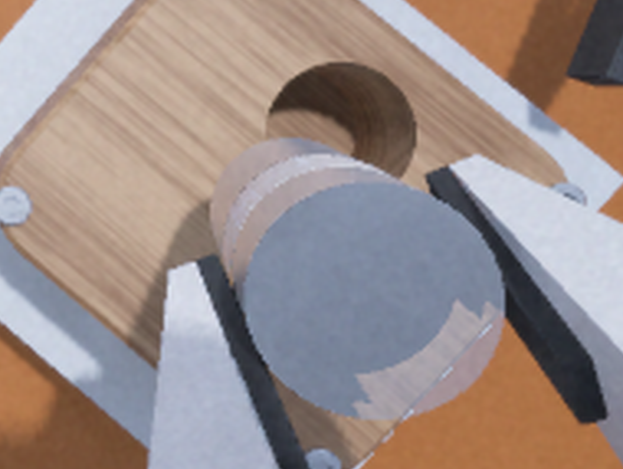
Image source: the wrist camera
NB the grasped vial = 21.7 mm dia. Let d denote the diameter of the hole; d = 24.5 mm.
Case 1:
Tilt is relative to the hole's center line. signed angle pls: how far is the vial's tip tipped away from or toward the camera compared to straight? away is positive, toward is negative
+8.7°

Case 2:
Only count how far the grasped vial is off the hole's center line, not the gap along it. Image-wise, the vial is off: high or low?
Low

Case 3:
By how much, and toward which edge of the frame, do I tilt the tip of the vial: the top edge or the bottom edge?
3.6° toward the bottom edge

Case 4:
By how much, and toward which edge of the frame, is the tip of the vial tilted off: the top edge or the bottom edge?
3.6° toward the top edge

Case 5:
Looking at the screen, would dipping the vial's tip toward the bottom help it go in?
Yes

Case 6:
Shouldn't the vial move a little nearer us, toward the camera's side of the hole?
No
